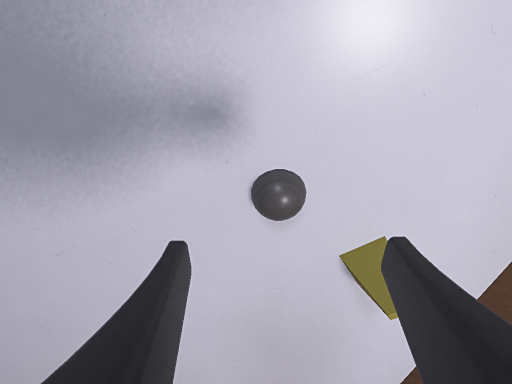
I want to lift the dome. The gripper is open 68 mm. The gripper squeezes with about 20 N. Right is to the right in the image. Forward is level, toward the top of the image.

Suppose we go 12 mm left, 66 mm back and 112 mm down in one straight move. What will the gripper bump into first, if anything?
Nothing
